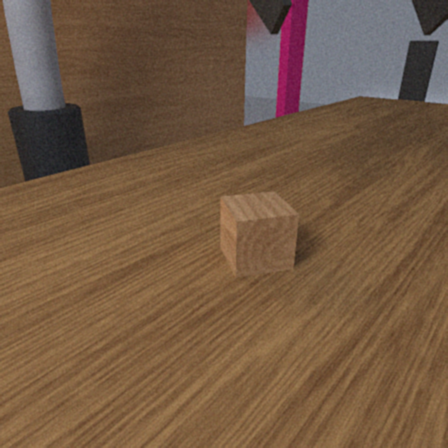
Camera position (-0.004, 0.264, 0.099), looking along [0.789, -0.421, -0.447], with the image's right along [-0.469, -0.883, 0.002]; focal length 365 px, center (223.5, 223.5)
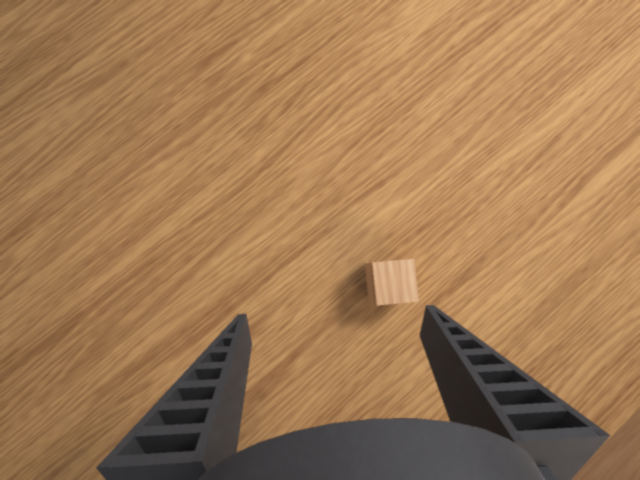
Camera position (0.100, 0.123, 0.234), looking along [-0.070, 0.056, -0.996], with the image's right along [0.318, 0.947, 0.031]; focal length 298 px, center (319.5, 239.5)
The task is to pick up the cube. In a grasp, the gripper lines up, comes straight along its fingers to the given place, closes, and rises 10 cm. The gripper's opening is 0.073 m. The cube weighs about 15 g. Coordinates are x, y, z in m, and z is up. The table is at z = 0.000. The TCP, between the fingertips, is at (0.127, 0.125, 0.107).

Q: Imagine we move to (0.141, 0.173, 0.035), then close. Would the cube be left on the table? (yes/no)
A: yes

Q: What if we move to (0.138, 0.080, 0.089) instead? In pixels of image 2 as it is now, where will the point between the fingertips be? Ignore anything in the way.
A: (249, 372)

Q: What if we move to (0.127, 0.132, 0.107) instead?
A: (351, 319)
